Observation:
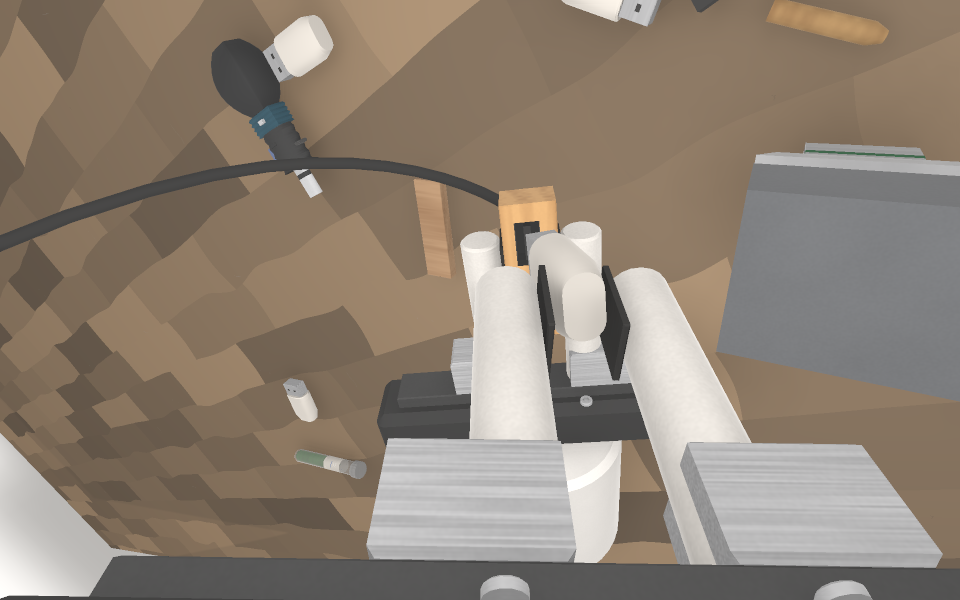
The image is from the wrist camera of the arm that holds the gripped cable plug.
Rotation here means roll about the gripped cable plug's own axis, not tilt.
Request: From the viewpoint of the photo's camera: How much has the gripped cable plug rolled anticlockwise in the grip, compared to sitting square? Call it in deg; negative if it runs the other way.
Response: 8
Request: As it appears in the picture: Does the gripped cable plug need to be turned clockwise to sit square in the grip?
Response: Yes
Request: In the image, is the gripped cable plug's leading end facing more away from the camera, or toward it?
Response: Away
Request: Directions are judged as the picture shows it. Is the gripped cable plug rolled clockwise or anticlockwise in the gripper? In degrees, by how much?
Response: 8° anticlockwise
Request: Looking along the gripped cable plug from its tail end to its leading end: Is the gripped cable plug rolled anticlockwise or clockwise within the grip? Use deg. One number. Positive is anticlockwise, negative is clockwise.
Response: 8
